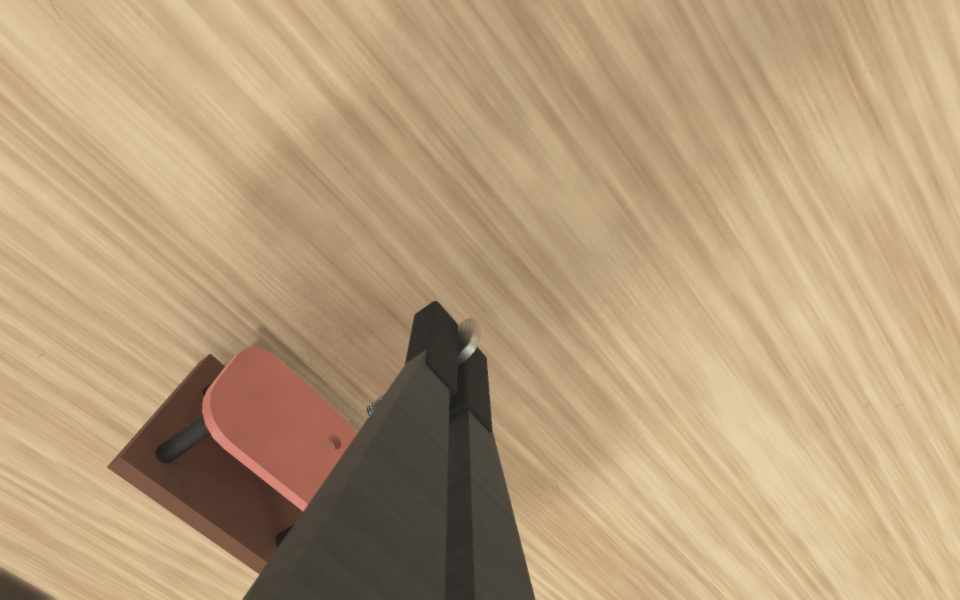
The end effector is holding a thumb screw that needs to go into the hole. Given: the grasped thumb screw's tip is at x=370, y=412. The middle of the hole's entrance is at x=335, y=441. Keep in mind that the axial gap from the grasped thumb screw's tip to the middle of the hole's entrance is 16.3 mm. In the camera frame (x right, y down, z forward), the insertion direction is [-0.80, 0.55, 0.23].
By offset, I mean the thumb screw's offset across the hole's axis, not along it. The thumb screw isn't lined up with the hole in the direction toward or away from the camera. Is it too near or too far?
Too near
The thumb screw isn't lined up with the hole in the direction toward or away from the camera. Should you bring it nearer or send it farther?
Farther
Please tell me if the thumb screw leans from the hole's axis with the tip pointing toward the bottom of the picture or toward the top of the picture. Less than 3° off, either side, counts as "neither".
down
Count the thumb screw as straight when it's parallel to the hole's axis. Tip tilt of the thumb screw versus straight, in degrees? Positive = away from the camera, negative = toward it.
+5°
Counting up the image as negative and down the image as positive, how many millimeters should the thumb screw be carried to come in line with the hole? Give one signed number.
+1.2 mm
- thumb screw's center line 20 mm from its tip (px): x=420, y=373
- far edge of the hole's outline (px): x=339, y=438
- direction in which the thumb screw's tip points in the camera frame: [-0.74, 0.60, 0.31]
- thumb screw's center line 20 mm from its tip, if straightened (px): x=426, y=376
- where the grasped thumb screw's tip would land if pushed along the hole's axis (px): x=327, y=441
